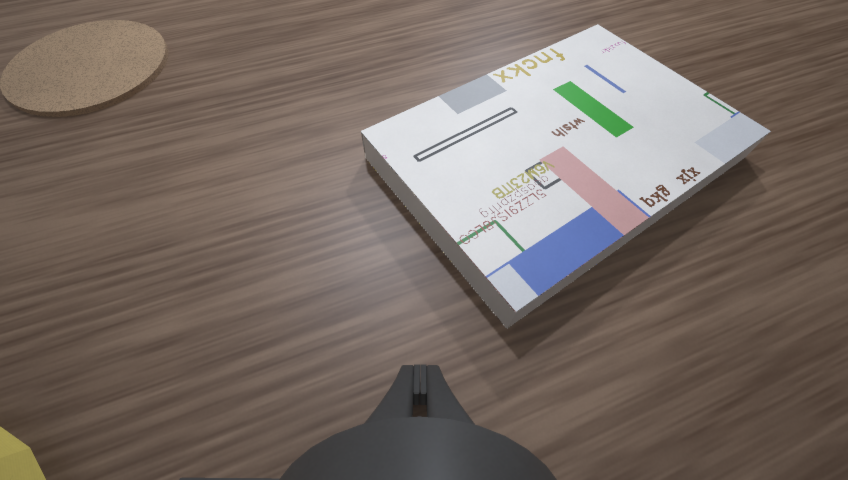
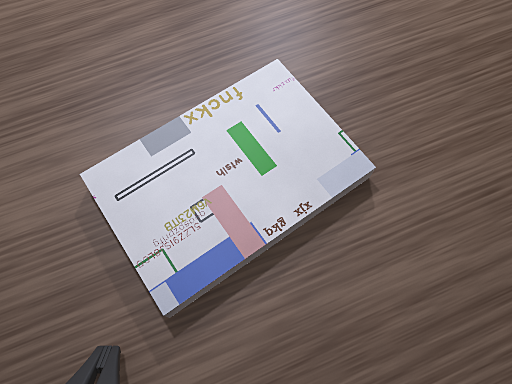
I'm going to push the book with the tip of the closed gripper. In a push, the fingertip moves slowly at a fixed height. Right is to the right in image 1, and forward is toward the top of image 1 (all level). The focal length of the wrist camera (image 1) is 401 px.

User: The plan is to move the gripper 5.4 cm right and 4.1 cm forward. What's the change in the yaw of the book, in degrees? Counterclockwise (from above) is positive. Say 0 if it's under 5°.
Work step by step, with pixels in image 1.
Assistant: The push goes from [420, 369] to [538, 280].
In image 1, it goes mostly right.
The center of mass is at [561, 144]. Projected to the push's height, it's at [559, 150].
The push's line passes below the center of mass.
Pushing right, below the center of mass, turns it counterclockwise.
Answer: 8

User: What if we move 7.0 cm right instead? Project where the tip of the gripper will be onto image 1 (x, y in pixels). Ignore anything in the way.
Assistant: [590, 370]

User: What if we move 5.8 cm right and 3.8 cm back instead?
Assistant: [581, 479]

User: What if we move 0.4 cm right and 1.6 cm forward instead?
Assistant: [430, 331]

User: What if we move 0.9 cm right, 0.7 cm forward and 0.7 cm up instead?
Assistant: [442, 348]

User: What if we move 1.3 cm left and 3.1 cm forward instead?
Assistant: [391, 298]
